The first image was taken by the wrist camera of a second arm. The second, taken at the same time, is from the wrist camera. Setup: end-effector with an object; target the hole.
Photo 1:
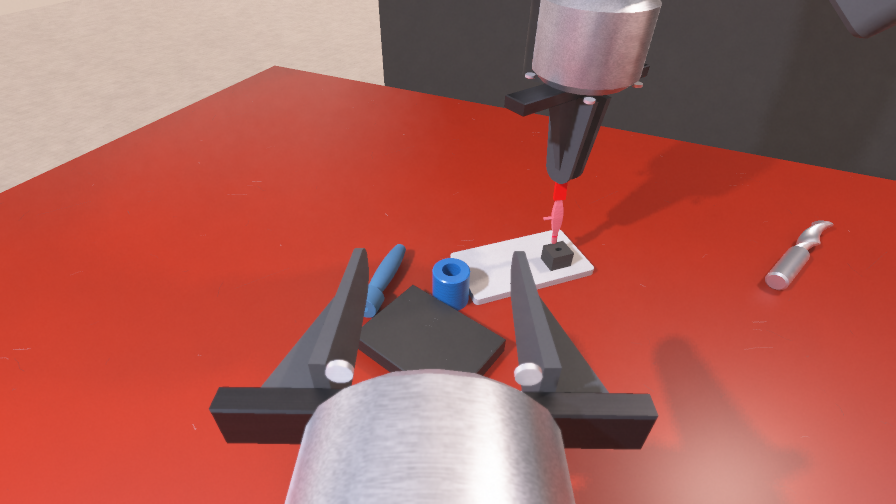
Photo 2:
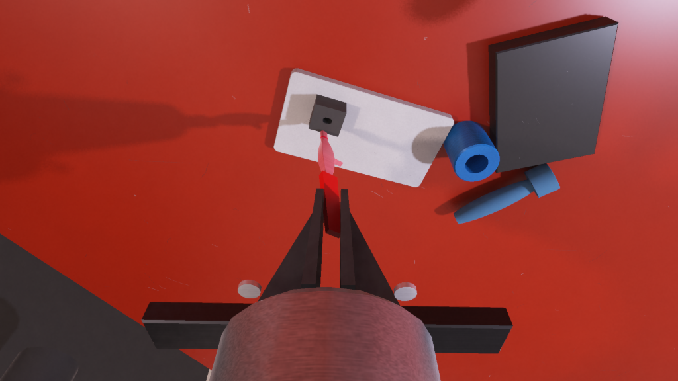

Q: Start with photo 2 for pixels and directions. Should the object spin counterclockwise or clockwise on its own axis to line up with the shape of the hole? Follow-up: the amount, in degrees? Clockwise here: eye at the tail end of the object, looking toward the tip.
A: Unclear from this view: somewhere between 5° clockwise and 28° counterclockwise. A closer look or another angle would help.

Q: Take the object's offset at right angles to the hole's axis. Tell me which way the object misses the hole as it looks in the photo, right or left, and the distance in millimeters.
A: Left, 1.3 millimeters

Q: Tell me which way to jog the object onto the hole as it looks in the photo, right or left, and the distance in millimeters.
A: Right, 1.3 millimeters

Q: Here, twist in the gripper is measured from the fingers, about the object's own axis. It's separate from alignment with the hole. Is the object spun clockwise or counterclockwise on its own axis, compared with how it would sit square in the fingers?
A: Clockwise

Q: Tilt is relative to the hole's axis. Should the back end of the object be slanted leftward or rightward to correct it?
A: It should be slanted leftward.

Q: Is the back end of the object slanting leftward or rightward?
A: It slants rightward.

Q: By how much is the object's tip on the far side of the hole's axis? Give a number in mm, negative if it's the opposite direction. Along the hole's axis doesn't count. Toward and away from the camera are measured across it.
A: 5.8

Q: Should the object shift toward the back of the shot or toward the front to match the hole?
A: Toward the front

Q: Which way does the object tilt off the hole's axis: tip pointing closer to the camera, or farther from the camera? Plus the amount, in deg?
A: Closer, 1°

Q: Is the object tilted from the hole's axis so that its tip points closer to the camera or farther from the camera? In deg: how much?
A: Closer, 1°
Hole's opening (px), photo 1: (558, 249)
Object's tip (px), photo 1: (553, 243)
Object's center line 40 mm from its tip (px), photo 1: (560, 190)
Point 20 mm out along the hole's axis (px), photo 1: (564, 223)
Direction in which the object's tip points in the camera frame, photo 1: [0.07, 0.73, 0.68]
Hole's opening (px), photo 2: (327, 120)
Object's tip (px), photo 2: (323, 132)
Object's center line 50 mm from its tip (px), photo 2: (330, 201)
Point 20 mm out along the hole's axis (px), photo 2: (325, 143)
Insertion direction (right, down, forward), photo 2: [0.01, -0.61, 0.79]
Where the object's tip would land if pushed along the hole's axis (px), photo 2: (323, 131)
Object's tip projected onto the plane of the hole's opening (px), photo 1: (553, 243)
